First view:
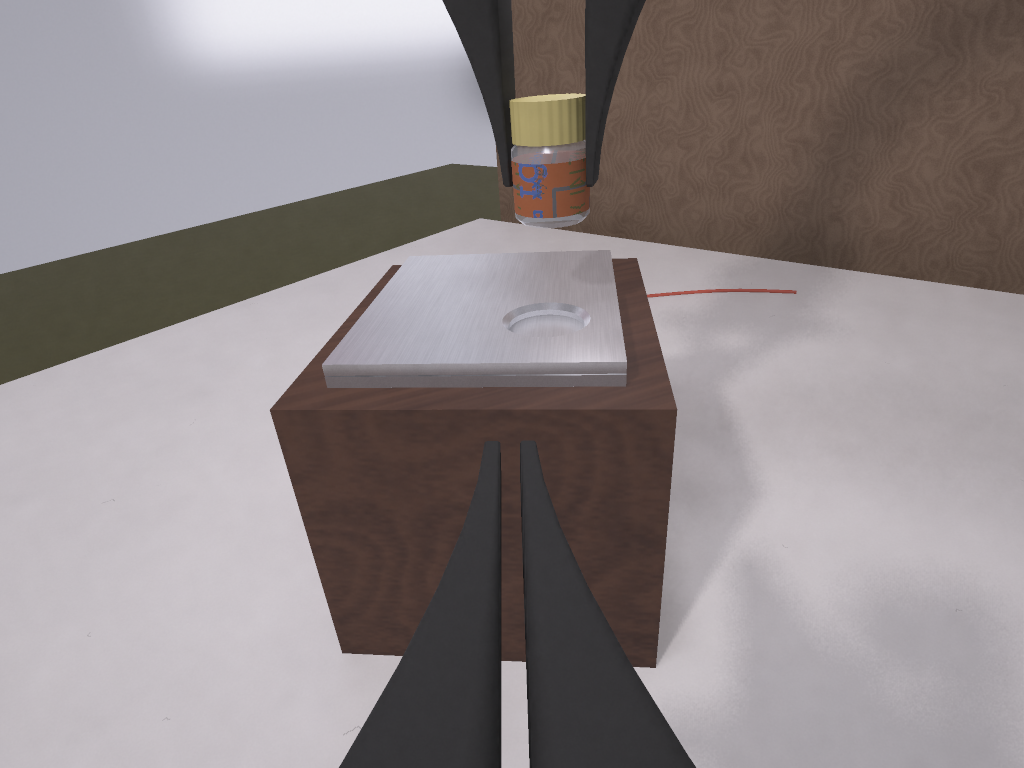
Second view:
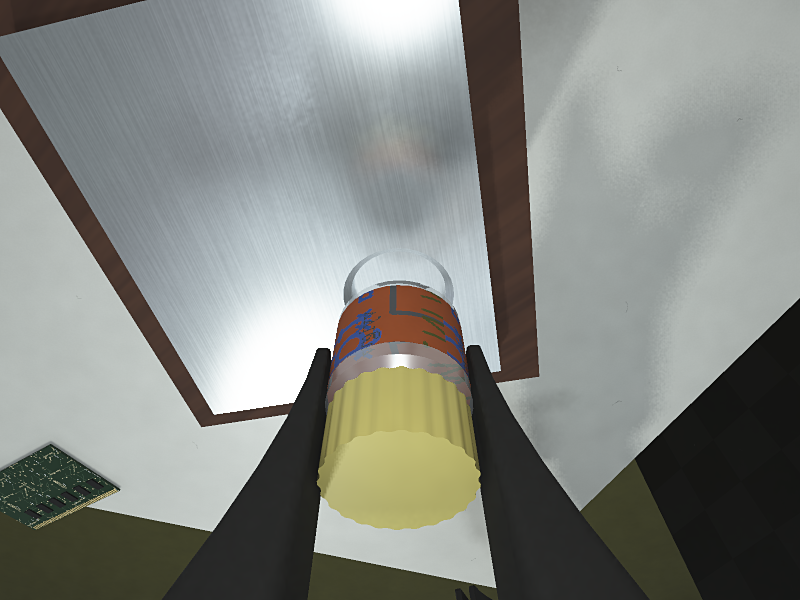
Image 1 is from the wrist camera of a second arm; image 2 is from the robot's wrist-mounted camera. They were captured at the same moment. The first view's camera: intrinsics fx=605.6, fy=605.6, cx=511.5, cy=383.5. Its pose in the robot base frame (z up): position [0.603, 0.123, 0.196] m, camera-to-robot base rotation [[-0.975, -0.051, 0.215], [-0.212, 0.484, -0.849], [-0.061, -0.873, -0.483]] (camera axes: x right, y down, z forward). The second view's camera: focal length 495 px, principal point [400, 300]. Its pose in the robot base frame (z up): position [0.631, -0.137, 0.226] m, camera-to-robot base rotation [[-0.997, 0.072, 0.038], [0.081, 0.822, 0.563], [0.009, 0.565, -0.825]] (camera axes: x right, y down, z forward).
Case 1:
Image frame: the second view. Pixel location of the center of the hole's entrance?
[398, 297]
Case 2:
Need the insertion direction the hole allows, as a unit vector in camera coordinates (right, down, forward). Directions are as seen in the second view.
[-0.01, -0.56, 0.83]
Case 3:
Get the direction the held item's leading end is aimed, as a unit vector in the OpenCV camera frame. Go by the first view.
[0.07, 0.87, 0.49]
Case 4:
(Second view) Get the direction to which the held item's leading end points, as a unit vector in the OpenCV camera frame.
[0.00, -0.57, 0.82]
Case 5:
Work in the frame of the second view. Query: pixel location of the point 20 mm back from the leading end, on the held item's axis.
[399, 398]
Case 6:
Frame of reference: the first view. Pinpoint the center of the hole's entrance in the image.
[546, 318]
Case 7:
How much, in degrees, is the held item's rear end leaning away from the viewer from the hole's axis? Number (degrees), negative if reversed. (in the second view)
1
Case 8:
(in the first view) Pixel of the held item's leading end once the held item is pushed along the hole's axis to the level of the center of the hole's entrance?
[555, 304]
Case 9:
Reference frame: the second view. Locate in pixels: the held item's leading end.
[399, 325]
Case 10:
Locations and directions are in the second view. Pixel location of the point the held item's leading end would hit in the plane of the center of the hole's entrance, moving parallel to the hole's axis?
[398, 254]
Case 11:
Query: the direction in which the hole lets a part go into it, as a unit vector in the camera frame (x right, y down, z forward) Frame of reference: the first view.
[0.06, 0.87, 0.48]
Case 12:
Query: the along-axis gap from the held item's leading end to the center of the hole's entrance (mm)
30
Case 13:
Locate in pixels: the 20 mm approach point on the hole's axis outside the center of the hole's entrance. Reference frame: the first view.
[544, 261]
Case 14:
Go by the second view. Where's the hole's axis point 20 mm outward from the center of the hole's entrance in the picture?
[399, 344]
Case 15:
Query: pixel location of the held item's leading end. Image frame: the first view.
[552, 219]
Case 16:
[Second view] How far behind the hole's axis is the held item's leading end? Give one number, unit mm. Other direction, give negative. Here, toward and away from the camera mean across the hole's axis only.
-13
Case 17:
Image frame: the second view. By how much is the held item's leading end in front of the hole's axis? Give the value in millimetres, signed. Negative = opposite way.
13
